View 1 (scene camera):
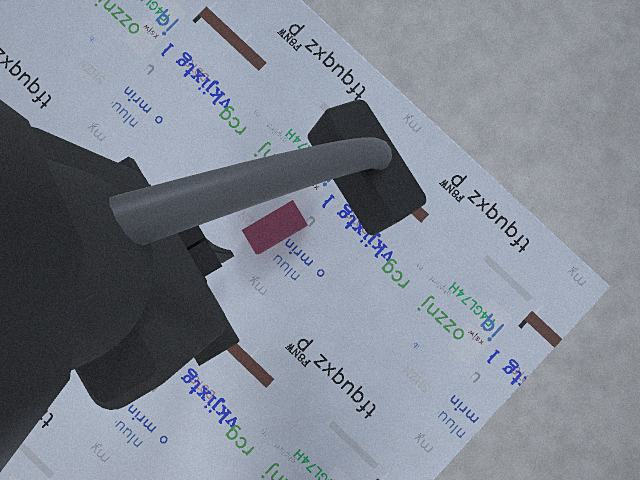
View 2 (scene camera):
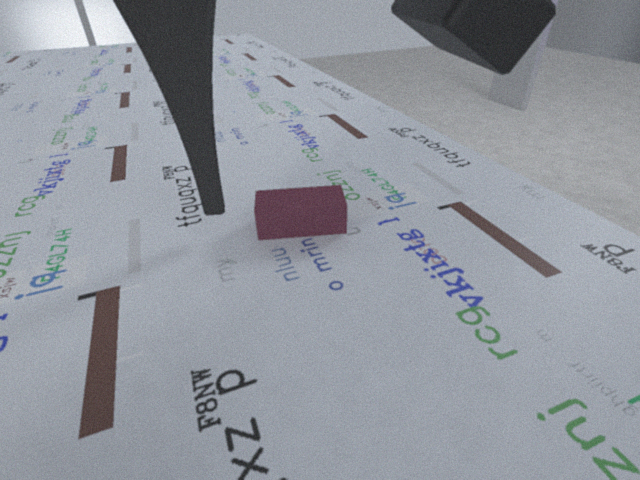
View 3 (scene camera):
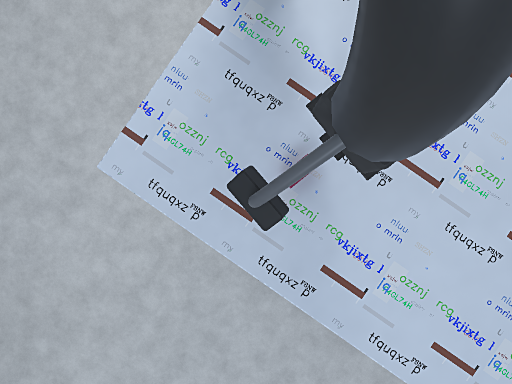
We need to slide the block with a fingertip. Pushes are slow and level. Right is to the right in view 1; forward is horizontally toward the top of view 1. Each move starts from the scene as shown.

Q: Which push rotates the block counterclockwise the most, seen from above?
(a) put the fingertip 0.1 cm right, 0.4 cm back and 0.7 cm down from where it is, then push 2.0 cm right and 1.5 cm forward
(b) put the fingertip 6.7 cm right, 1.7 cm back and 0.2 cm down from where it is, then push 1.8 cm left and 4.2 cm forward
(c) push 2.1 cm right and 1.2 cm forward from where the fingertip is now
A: (b)

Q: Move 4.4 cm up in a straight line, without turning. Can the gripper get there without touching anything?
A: Yes.

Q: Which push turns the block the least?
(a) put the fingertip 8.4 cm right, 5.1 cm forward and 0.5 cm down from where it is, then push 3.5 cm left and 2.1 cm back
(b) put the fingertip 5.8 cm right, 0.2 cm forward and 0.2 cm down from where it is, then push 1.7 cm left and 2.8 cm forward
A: (a)

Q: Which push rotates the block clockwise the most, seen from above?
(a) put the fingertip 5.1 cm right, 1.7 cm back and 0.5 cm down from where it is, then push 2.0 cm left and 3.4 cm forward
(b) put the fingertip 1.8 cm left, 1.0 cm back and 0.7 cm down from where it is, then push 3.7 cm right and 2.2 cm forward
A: (a)

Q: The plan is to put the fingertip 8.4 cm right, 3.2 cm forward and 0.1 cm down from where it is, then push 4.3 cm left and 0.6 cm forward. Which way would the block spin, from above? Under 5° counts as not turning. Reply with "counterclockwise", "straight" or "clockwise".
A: counterclockwise

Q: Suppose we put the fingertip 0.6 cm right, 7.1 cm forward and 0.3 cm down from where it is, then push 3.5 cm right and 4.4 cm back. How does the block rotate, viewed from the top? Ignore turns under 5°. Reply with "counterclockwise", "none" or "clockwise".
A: clockwise

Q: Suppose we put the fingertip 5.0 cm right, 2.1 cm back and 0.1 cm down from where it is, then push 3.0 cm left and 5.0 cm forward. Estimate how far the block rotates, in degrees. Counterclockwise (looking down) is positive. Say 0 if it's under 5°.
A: -53

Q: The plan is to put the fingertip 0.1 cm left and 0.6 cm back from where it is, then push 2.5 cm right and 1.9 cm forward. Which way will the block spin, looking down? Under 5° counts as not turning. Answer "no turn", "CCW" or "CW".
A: no turn

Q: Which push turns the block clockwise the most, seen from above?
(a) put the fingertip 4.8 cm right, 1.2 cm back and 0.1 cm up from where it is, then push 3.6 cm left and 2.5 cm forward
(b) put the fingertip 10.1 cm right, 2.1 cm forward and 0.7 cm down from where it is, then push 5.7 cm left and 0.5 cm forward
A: (a)

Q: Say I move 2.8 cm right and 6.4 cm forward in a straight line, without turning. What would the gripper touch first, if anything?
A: The block

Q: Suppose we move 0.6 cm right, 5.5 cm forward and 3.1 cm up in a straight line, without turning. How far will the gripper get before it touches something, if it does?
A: All the way
